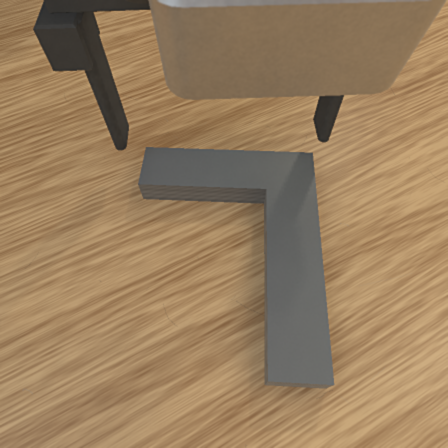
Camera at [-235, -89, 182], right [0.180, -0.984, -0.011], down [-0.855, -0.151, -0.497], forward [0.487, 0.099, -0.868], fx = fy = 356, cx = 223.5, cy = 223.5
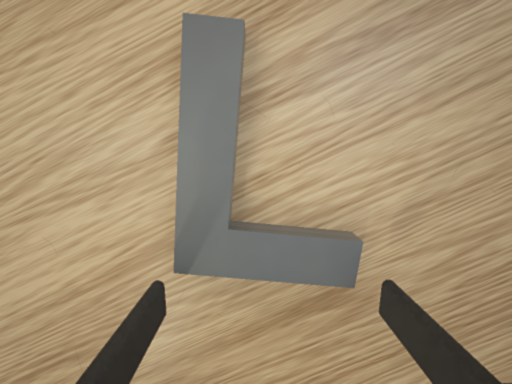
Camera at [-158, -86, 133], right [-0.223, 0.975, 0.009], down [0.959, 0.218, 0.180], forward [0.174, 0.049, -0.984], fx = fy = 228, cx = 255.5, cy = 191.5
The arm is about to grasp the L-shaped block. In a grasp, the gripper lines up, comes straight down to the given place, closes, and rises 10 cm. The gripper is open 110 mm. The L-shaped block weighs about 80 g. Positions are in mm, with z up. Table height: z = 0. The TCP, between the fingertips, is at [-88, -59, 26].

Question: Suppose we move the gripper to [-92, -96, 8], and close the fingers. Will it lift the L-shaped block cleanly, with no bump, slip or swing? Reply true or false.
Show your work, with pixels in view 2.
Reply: Open fingertips: [117, 259] and [305, 258]
Their height above the table: 8 mm
Way in: a finger hits the L-shaped block at [312, 279].
Answer: false

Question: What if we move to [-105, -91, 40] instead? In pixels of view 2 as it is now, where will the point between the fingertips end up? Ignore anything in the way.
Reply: [215, 268]

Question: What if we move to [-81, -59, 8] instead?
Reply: [268, 287]

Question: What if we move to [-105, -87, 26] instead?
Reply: [228, 255]

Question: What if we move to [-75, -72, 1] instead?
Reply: [245, 285]

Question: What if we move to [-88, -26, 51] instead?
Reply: [354, 350]

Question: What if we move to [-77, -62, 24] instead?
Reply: [264, 311]
